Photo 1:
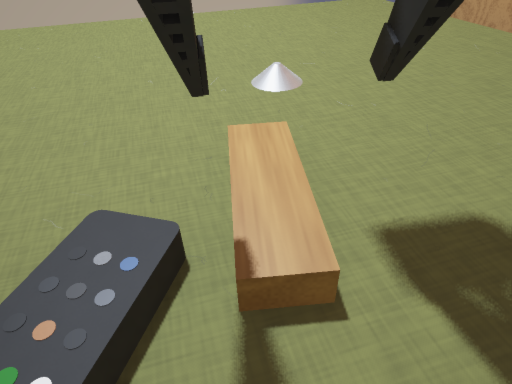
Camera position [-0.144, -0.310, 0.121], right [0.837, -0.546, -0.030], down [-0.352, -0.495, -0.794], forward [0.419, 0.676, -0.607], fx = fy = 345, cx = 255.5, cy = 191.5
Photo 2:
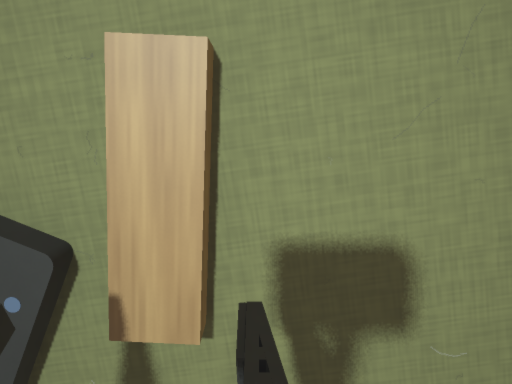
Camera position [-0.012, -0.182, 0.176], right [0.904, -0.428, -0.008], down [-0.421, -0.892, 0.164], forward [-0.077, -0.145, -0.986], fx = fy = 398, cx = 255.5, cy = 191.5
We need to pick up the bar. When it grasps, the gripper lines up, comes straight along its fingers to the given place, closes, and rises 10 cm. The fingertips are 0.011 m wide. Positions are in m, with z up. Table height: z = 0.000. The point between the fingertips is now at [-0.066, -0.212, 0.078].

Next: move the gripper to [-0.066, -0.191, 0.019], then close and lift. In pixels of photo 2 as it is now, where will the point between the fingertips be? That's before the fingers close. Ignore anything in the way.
[147, 201]

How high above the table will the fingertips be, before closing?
0.019 m

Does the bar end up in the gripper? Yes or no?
Yes

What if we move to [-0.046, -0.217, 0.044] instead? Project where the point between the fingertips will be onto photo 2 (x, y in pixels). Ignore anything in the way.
[214, 258]

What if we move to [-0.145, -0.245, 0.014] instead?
[52, 381]

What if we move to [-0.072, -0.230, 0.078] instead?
[136, 379]
